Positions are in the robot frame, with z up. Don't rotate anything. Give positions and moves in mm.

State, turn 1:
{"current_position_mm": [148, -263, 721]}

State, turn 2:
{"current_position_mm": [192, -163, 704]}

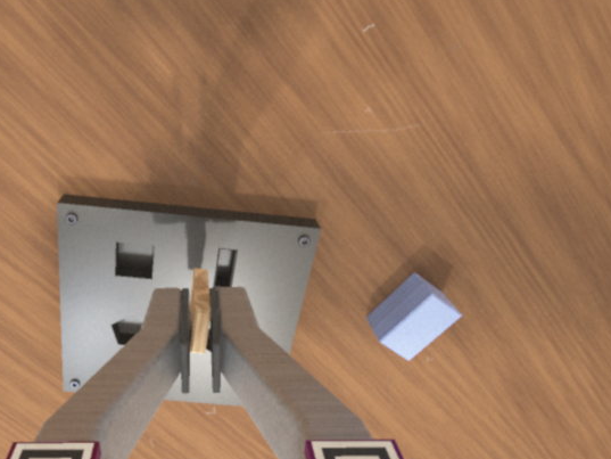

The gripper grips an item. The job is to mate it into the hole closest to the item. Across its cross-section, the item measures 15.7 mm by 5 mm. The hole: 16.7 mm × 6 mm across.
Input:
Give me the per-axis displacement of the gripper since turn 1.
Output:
[44, 100, -17]
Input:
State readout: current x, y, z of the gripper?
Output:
[192, -163, 704]
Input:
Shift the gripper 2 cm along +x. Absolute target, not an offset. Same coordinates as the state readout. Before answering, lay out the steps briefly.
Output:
Now at [192, -163, 704]
Move by [20, 0, 0]
x: 192 + 20 = 212
y: -163 + 0 = -163
z: 704 + 0 = 704
Final answer: [212, -163, 704]
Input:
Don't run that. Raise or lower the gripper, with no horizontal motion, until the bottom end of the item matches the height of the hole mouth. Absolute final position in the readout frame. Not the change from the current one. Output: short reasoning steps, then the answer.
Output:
Now at [192, -163, 704]
Move by [0, 0, -11]
x: 192 + 0 = 192
y: -163 + 0 = -163
z: 704 - 11 = 693
Final answer: [192, -163, 693]
